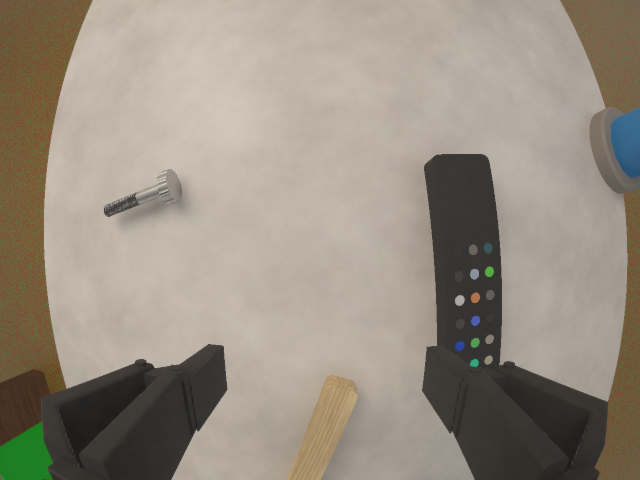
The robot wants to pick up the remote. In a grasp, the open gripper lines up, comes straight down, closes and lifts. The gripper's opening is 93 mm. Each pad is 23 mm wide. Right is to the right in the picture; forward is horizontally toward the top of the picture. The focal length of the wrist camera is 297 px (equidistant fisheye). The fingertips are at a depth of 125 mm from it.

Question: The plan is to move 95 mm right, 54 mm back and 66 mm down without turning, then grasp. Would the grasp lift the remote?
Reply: Yes.

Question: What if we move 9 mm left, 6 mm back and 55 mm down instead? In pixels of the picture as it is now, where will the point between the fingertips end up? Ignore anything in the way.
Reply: (311, 345)

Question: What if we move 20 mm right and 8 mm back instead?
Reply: (367, 388)

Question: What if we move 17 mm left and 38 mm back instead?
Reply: (290, 437)

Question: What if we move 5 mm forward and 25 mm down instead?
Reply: (325, 344)

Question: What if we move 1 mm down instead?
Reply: (324, 372)

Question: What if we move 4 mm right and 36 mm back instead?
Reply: (332, 436)
